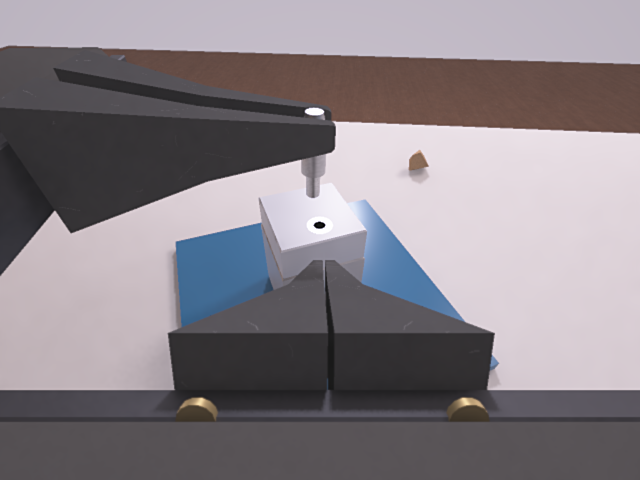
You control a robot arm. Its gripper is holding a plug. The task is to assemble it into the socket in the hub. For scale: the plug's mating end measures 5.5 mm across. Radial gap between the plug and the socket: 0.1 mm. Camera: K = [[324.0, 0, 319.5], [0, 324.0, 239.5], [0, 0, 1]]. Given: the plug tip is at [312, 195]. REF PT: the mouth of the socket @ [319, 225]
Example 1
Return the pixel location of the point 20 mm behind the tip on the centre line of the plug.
[313, 149]

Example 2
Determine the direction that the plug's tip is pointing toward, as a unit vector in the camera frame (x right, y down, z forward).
[-0.03, 0.75, 0.67]

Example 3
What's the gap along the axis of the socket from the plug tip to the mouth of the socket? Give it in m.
0.016 m

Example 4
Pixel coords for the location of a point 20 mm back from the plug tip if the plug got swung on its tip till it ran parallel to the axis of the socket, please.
[312, 149]

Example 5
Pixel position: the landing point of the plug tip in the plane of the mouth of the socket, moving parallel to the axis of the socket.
[313, 226]

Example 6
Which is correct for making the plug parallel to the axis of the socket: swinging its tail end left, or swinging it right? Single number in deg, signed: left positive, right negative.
1
